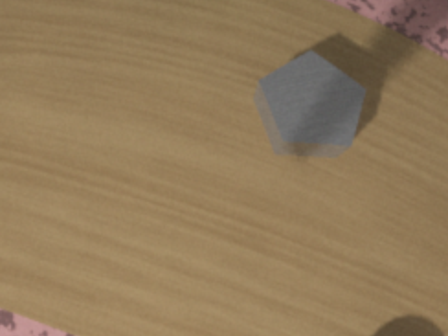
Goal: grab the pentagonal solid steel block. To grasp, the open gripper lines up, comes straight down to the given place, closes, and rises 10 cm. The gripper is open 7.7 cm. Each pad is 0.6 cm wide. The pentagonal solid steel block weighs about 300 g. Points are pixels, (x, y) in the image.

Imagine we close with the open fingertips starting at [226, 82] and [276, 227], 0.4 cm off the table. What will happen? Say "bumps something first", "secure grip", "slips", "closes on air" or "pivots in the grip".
closes on air
